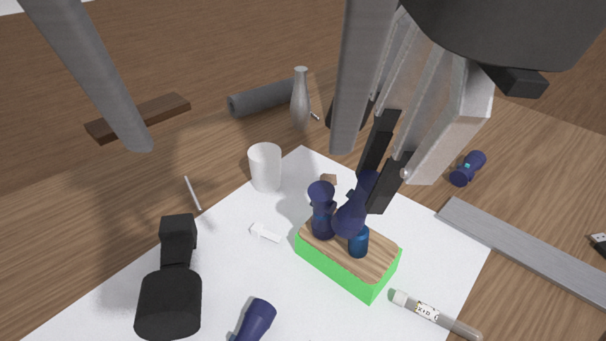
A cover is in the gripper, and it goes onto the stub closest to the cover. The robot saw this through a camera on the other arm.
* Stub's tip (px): (358, 229)
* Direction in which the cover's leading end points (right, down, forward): [-0.25, 0.63, 0.74]
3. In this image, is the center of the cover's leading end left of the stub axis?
Yes
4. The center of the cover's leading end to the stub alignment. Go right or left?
Right
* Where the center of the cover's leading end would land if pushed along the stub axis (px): (344, 231)
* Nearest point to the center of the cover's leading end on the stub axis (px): (359, 224)
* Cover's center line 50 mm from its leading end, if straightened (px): (344, 179)
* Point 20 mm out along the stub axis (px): (359, 213)
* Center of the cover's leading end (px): (344, 225)
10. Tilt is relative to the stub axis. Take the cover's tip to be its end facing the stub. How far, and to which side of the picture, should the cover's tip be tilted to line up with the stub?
20° to the right
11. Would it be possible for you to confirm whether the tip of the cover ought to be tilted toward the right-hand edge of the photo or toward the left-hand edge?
It ought to be tilted toward the right-hand edge.
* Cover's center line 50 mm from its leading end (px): (373, 183)
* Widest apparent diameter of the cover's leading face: 30 px
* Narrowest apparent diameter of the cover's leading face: 23 px
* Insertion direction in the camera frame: [0.09, 0.68, 0.73]
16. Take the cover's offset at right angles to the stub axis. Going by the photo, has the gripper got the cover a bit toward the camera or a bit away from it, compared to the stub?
A bit toward the camera, 1.8 mm.
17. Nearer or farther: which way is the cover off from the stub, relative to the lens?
Nearer
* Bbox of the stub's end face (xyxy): [350, 222, 366, 236]
